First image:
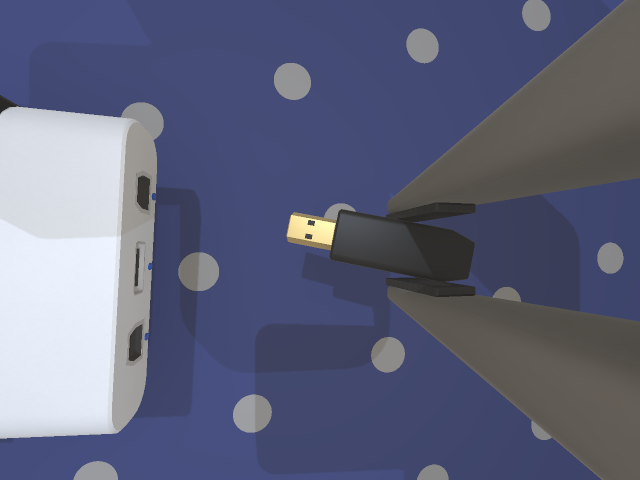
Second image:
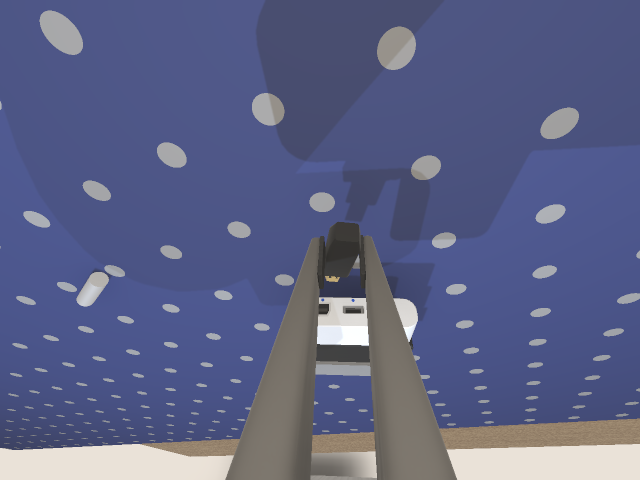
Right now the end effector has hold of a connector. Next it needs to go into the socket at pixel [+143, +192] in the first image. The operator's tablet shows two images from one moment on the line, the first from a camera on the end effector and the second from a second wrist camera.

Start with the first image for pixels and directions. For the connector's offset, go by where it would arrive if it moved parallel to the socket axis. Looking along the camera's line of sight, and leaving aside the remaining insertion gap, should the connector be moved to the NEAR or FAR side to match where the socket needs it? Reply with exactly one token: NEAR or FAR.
FAR
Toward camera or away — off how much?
2.6 mm toward the camera.
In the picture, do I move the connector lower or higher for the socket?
Move it higher in the picture.
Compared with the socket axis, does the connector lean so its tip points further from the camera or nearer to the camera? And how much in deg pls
further, 15 degrees
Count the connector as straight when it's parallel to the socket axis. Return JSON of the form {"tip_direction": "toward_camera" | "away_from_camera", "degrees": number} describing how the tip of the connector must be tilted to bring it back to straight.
{"tip_direction": "toward_camera", "degrees": 15}
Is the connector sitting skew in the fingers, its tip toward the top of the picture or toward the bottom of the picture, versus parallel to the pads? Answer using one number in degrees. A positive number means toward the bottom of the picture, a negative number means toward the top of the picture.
-11
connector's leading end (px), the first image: (290, 227)
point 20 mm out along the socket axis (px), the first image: (225, 198)
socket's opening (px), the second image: (322, 309)
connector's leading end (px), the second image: (332, 275)
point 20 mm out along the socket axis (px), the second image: (320, 290)
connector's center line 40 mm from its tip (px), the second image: (345, 238)
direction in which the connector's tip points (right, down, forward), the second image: [-0.10, 0.45, 0.89]
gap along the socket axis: 37.5 mm
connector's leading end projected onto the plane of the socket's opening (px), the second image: (333, 311)
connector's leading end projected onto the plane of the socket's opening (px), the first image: (139, 218)
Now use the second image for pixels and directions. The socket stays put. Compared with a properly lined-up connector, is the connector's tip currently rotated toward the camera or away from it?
The tip is rotated 15° away from the camera.
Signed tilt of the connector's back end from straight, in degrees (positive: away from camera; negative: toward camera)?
-15°
